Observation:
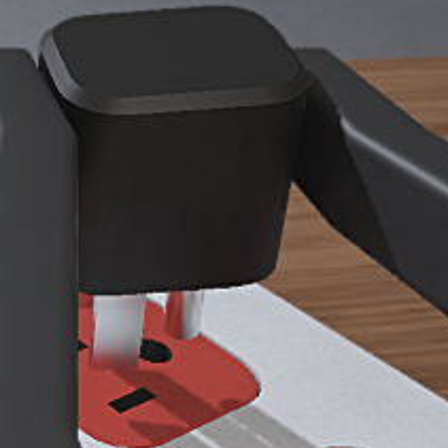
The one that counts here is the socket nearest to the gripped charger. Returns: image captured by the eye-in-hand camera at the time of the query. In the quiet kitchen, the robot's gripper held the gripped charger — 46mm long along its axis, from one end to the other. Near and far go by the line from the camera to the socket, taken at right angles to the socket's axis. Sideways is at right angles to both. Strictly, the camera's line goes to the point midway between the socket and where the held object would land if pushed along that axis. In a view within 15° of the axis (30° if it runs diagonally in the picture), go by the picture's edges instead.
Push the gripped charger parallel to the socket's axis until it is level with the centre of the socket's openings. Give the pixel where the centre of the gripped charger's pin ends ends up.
[129, 368]
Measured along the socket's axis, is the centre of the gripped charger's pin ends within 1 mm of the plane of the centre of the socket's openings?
no
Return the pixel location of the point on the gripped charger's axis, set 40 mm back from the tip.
[166, 92]
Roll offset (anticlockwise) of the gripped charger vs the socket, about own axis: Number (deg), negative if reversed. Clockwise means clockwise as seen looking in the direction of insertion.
-31
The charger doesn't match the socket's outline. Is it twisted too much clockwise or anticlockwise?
clockwise
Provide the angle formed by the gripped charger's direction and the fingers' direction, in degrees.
82°
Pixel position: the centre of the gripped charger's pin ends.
[138, 333]
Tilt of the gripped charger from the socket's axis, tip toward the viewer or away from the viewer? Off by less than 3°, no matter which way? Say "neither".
away
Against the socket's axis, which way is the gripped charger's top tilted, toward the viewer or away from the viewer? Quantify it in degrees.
toward, 7°
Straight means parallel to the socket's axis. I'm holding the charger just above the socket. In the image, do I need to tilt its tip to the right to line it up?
No
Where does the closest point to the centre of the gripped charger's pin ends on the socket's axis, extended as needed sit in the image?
[131, 329]
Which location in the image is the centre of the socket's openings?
[123, 363]
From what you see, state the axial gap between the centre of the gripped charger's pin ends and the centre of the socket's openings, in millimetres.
6.0 mm
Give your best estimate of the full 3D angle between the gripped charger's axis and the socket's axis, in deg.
8°
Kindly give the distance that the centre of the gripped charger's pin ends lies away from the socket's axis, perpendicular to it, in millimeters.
1.2 mm
